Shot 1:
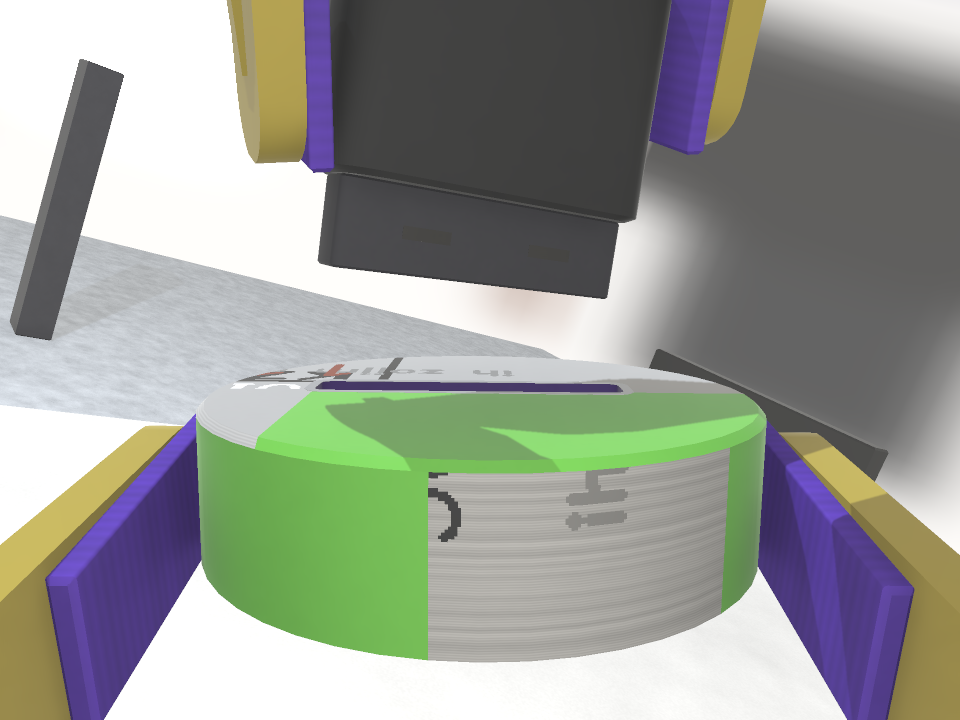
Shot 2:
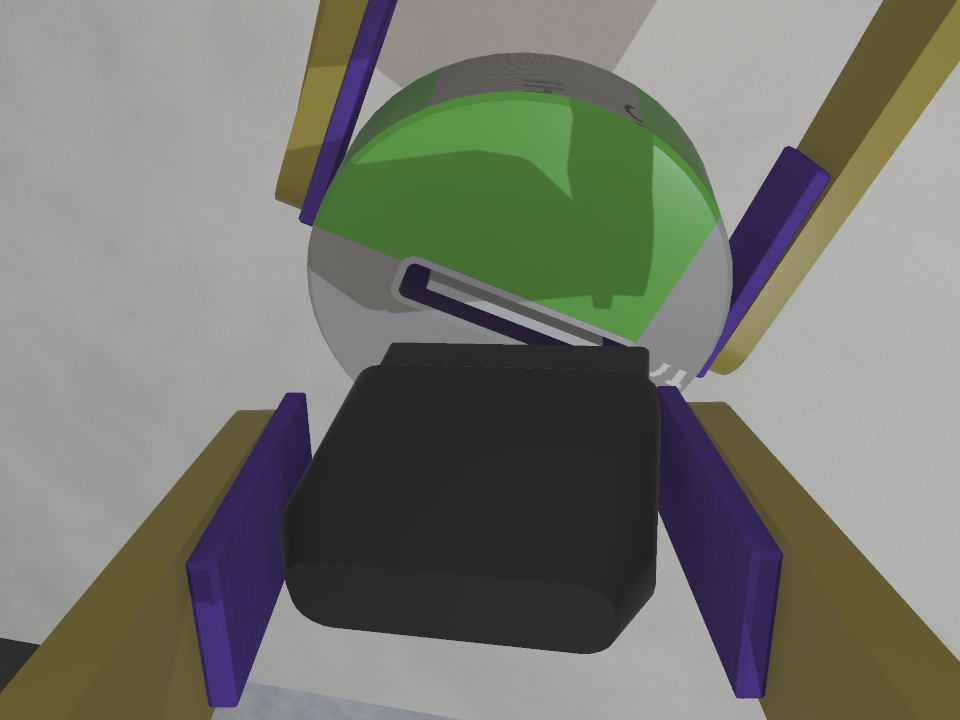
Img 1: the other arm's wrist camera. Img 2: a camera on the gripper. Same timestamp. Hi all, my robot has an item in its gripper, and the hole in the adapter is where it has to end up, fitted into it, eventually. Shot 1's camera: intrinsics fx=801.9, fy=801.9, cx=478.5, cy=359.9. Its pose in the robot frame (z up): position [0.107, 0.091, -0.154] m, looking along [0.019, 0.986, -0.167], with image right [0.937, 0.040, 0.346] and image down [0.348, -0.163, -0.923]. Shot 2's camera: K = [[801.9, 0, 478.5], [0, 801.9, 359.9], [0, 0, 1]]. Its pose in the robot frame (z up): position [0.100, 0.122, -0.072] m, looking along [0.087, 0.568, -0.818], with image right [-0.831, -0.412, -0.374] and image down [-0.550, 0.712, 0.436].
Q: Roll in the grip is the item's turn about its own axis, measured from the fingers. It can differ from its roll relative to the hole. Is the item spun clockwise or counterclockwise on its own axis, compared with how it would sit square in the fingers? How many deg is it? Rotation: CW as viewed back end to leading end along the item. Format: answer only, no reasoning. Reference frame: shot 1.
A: 6° counterclockwise
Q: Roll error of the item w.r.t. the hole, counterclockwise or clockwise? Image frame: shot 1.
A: Counterclockwise
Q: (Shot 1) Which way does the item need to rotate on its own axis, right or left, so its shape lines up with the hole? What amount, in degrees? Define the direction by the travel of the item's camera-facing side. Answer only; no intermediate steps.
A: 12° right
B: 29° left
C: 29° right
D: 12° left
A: B
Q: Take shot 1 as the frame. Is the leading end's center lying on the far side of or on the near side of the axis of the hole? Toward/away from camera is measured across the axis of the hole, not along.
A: Near side
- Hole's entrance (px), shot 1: (469, 386)
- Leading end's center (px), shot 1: (472, 282)
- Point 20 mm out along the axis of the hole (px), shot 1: (470, 212)
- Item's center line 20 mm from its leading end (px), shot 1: (498, 98)
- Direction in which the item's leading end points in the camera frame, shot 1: [-0.14, 0.98, 0.13]
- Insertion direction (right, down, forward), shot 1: [-0.01, 0.99, 0.14]
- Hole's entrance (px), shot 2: (515, 321)
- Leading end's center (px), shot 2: (516, 361)
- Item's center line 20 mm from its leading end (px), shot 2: (486, 461)
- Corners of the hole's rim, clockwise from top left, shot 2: (410, 260), (632, 348), (613, 376), (396, 293)
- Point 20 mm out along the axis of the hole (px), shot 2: (508, 412)
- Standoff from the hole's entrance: 12.2 mm
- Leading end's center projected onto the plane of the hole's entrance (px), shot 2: (519, 309)
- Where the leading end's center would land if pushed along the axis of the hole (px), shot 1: (471, 390)
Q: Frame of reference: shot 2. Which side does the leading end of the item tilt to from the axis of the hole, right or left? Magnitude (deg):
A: 7° right
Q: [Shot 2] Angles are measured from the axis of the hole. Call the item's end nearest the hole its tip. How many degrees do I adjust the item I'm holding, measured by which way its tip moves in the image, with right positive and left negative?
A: -7°
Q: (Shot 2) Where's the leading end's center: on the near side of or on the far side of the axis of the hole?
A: Near side
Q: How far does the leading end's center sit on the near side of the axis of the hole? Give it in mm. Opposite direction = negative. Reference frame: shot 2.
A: 2.2
